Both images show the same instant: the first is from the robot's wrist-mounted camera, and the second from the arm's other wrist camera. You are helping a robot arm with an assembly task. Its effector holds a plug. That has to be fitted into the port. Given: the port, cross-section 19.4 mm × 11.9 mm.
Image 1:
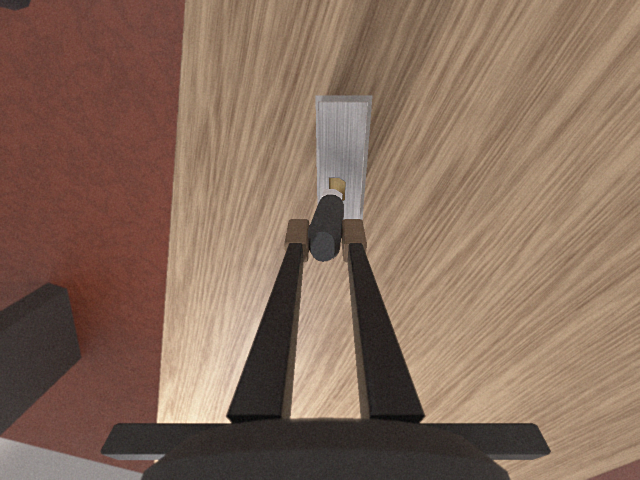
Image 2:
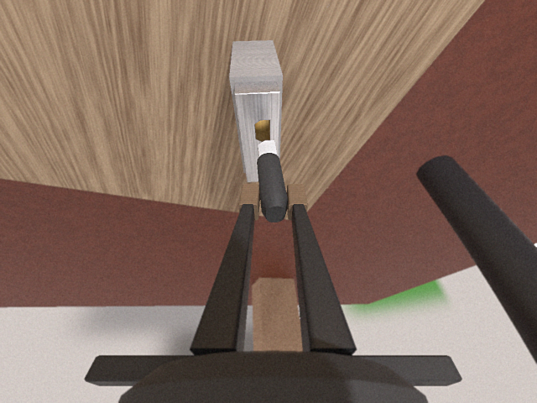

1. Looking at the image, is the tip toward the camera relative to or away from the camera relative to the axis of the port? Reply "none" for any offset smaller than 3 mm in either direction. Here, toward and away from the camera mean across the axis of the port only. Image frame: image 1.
none
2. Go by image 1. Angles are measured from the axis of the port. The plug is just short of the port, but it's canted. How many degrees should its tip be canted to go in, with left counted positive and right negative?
+2°
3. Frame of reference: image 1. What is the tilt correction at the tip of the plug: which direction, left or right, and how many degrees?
Left, 2°
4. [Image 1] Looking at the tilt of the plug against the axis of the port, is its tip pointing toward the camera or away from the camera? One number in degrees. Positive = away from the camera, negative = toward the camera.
0
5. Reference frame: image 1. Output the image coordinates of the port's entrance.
[337, 190]
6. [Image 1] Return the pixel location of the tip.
[333, 203]
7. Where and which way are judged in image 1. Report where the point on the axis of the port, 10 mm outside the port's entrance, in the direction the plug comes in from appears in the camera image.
[336, 195]
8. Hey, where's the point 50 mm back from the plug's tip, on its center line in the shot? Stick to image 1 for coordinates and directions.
[324, 240]
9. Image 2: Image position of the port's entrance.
[262, 131]
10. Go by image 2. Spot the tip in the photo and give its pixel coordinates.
[266, 151]
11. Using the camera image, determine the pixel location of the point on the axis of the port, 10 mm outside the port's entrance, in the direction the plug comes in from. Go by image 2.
[263, 138]
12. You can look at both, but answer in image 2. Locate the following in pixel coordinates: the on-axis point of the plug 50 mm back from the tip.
[274, 206]
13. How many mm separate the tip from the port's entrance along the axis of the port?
25.5 mm
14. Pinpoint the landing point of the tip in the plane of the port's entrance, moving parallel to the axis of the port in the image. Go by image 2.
[264, 131]
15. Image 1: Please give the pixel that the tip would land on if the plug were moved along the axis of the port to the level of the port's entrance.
[335, 190]
